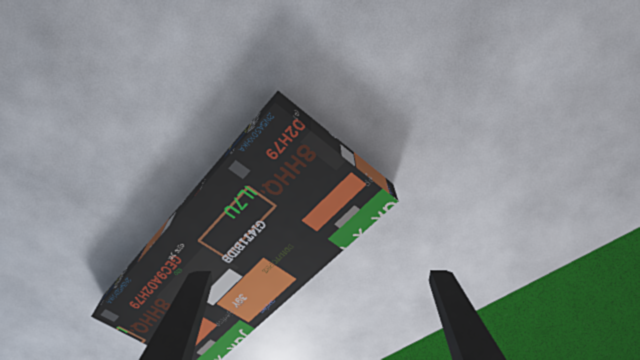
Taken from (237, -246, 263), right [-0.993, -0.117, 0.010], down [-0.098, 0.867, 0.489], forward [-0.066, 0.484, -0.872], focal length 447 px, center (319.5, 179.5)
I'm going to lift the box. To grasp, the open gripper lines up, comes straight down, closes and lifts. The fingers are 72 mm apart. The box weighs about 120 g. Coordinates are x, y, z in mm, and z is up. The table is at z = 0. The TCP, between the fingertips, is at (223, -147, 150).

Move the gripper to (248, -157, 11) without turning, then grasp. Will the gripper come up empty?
Yes

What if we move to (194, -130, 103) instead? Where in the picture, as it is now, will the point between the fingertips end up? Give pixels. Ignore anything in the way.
(379, 239)

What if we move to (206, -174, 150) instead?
(389, 212)

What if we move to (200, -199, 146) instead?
(424, 133)

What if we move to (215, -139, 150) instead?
(343, 295)

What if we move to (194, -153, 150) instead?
(413, 268)

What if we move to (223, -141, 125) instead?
(318, 244)

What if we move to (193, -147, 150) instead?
(411, 283)

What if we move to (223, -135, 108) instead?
(316, 231)
